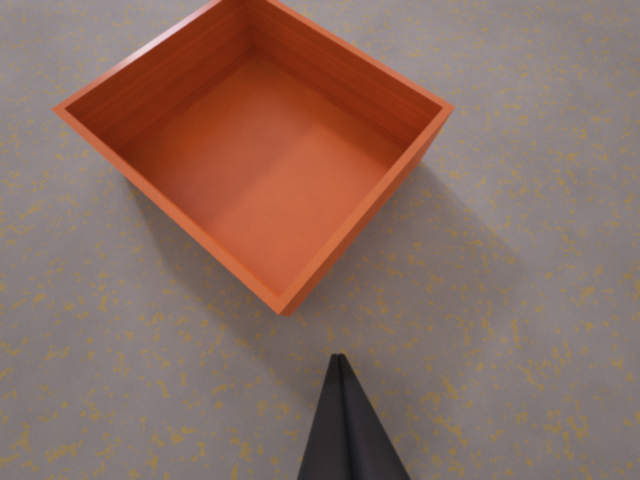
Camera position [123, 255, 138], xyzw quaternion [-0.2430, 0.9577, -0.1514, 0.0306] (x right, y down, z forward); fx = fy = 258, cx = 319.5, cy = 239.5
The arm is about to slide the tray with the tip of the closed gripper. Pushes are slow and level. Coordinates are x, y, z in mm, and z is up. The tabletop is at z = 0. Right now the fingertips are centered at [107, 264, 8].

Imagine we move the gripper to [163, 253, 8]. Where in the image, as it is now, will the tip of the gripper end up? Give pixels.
[248, 279]

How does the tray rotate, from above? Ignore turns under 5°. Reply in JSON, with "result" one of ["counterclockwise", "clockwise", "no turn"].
{"result": "clockwise"}

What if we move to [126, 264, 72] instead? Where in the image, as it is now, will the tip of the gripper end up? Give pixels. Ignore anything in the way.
[288, 351]

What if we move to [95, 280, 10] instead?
[346, 406]

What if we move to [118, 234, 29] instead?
[349, 280]

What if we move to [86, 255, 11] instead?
[388, 363]

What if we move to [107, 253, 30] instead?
[356, 336]
